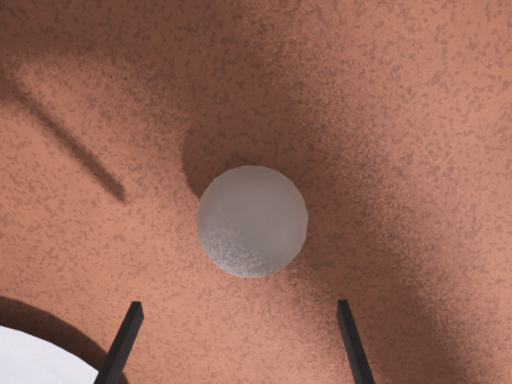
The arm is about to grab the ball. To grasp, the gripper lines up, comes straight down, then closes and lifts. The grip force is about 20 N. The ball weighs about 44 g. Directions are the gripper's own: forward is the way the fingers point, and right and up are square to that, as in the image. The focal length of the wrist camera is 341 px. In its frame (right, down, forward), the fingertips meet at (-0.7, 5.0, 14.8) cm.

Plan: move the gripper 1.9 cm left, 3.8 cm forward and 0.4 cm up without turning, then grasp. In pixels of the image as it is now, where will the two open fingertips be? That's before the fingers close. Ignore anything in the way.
(128, 250) and (287, 249)

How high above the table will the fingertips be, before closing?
1.5 cm

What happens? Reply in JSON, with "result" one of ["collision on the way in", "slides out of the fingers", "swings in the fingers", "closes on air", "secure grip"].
{"result": "collision on the way in"}

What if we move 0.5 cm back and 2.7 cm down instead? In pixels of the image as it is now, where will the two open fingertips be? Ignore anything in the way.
(149, 363) and (334, 362)

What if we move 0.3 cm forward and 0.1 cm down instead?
(144, 306) and (335, 304)

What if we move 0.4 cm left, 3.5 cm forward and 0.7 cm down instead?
(158, 272) and (315, 270)

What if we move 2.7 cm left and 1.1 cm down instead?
(87, 328) and (274, 326)

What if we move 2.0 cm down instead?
(149, 342) and (333, 341)

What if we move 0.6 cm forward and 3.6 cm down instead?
(158, 355) and (328, 354)
